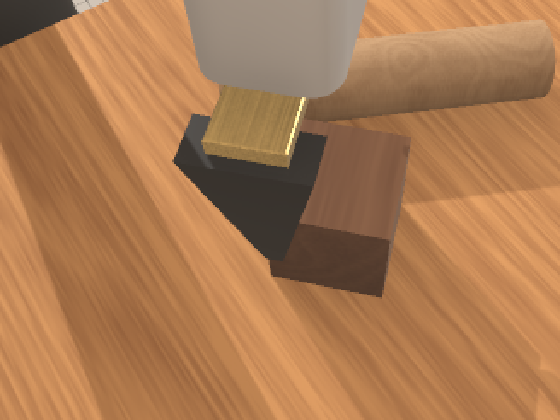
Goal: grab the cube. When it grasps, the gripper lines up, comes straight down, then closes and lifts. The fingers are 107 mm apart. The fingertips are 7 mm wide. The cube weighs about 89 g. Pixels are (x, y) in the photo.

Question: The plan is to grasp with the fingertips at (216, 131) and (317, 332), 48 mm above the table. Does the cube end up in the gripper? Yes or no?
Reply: No
